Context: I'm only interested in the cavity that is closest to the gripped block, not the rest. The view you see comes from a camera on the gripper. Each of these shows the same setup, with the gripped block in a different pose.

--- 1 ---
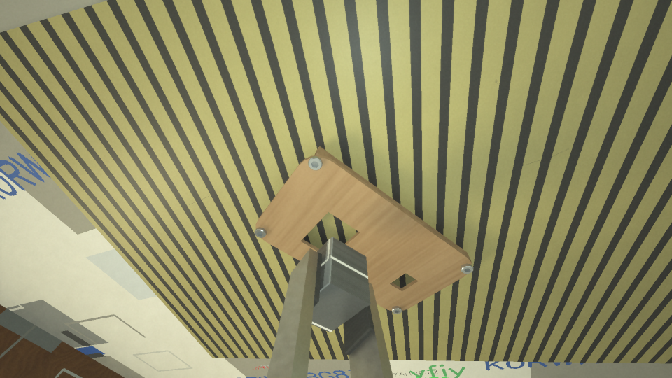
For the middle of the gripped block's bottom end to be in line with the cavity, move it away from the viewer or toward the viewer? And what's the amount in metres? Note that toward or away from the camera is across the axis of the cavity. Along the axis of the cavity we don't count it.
away, 0.0057 m

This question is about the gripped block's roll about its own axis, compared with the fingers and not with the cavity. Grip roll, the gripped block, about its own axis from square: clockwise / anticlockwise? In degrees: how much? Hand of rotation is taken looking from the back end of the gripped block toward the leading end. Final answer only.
clockwise, 3°
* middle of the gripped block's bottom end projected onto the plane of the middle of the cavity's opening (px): [336, 230]
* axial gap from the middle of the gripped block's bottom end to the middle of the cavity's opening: 0.0228 m

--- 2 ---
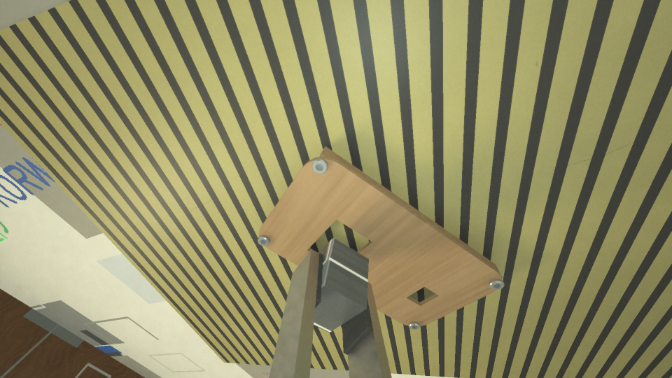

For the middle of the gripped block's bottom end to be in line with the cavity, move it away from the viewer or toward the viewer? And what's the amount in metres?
0.0000 m

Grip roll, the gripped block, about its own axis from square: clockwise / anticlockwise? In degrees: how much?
0°
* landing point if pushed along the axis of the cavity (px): [338, 246]
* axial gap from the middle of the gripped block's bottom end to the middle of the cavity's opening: 0.0109 m

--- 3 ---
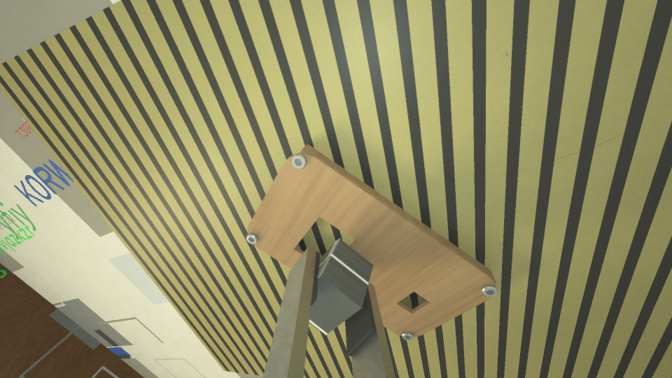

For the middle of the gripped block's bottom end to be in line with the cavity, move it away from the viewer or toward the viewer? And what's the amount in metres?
toward, 0.0008 m

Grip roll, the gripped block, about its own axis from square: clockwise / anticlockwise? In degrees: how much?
anticlockwise, 2°
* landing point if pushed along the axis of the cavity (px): [344, 253]
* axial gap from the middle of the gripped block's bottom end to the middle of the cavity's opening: 0.0090 m

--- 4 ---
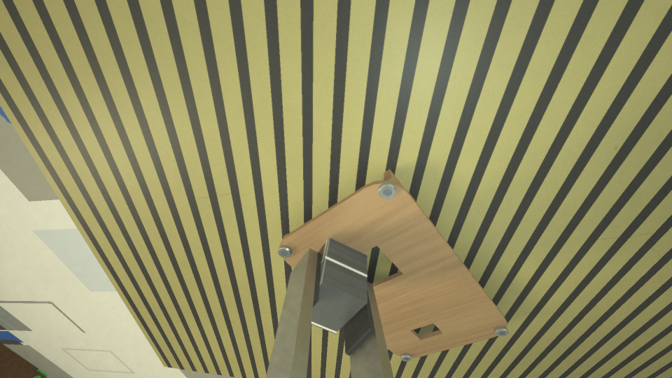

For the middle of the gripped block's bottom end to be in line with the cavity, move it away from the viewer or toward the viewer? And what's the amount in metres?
away, 0.0042 m

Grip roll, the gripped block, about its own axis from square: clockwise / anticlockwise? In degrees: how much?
anticlockwise, 7°
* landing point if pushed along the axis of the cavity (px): [334, 263]
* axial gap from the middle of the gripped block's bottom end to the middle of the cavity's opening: 0.0002 m

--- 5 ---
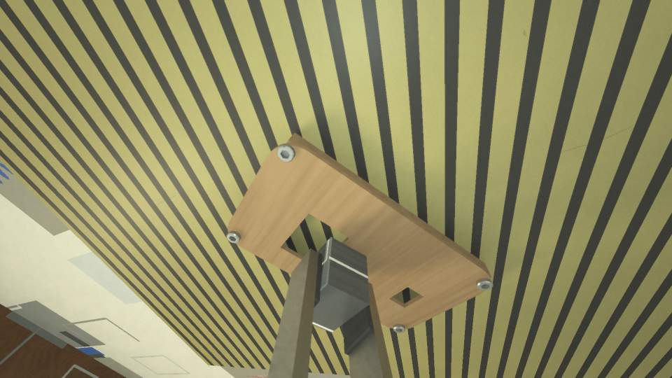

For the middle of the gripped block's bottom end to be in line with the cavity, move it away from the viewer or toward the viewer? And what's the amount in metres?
toward, 0.0065 m

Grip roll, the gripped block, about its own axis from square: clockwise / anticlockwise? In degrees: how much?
0°
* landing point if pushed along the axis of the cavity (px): [334, 257]
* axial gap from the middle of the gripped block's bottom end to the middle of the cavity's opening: 0.0028 m

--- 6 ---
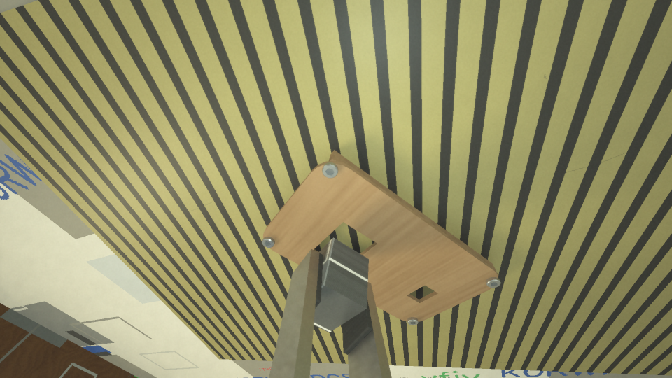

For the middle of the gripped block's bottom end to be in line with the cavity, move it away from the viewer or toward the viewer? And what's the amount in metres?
away, 0.0020 m

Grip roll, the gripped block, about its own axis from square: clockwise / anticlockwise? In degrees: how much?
0°
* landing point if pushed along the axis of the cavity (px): [337, 244]
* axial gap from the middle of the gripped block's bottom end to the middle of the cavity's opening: 0.0120 m

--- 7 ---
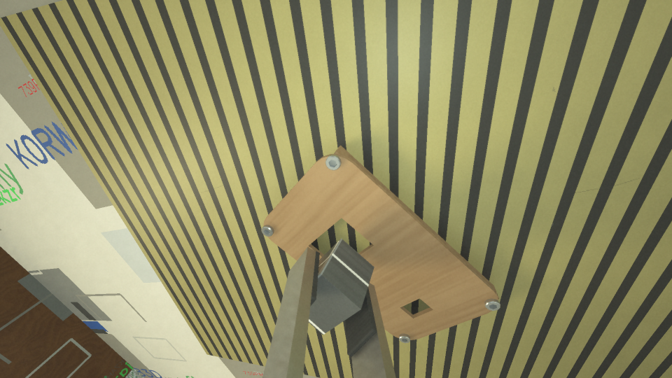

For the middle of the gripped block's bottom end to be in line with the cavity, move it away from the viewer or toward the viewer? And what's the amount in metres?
toward, 0.0014 m

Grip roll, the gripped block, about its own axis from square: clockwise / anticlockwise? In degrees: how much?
0°
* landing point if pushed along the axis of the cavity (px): [346, 249]
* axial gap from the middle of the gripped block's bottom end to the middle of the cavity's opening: 0.0122 m
